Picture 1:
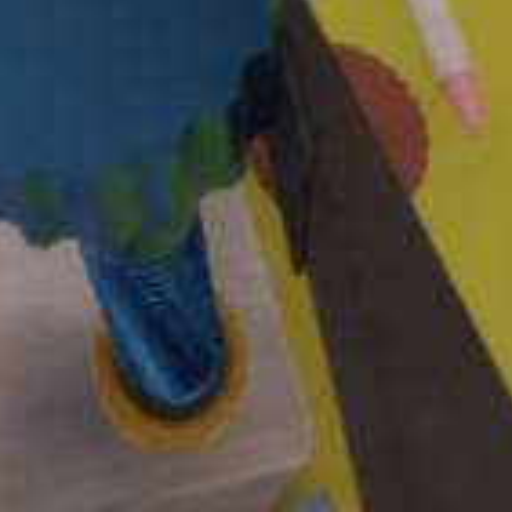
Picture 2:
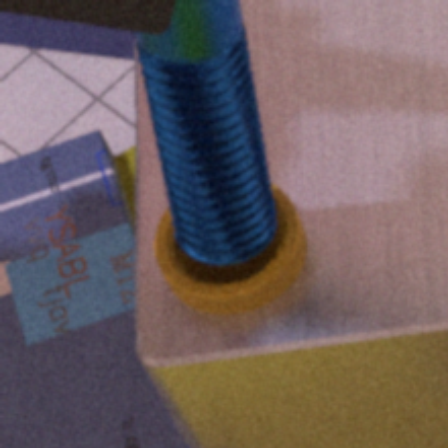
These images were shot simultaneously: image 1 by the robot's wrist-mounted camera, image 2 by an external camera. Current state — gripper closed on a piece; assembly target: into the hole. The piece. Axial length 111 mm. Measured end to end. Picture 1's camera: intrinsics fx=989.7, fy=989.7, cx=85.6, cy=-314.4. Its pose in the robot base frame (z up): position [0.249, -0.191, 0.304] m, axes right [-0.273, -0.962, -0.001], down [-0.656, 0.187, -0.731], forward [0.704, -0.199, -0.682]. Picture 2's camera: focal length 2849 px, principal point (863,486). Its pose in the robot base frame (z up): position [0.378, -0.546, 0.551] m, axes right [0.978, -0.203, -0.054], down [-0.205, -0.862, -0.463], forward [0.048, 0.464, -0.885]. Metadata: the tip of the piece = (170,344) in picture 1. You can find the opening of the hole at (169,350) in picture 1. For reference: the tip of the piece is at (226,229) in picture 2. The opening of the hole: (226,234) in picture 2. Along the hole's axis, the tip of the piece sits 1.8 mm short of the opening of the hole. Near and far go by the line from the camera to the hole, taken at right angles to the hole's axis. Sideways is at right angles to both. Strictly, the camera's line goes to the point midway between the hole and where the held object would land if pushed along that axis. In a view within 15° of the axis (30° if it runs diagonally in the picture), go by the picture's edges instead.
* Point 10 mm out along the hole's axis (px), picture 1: (172,335)
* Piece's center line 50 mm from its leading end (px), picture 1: (137,218)
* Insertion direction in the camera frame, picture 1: [0.00, 0.73, 0.68]
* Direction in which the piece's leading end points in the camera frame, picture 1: [0.15, 0.79, 0.60]
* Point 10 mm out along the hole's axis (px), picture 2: (213,206)
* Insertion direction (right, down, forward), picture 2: [0.05, 0.46, 0.88]
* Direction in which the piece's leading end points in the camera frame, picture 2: [-0.06, 0.59, 0.81]
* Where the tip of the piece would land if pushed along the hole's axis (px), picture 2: (228,234)
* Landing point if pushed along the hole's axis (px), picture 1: (169,347)
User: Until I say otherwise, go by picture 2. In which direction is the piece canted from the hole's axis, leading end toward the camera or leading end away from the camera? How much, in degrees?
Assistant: Toward, 5 deg
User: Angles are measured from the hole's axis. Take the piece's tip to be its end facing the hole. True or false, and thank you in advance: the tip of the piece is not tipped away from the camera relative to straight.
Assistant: True
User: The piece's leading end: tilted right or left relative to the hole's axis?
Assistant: Left
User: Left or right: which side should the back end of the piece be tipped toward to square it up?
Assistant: Left
